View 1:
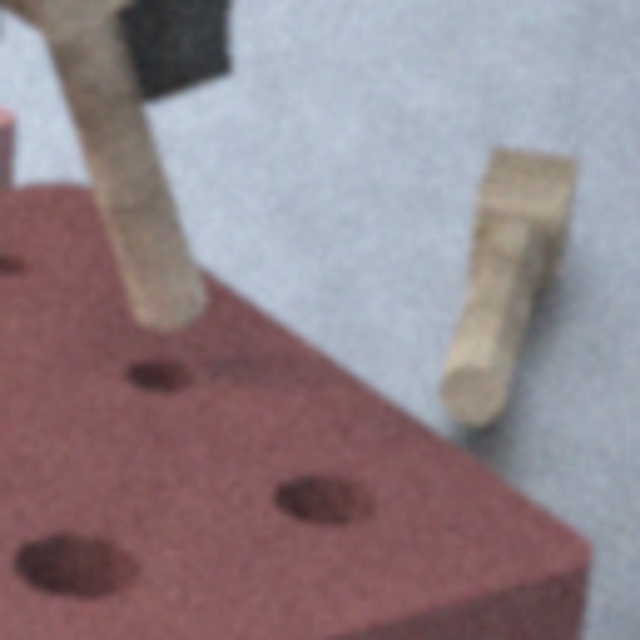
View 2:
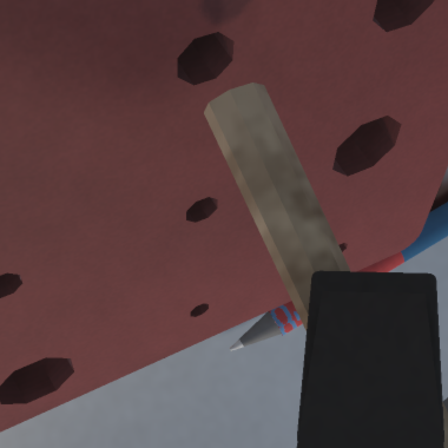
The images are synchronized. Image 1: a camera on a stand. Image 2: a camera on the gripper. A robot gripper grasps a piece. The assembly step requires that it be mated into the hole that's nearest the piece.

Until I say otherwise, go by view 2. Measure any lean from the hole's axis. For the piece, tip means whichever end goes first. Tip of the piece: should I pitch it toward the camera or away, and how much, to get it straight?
Away, 19°
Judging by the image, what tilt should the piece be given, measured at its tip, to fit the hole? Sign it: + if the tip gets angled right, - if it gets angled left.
-10°
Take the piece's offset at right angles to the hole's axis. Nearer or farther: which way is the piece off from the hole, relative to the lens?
Nearer
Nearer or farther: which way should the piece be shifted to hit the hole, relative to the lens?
Farther
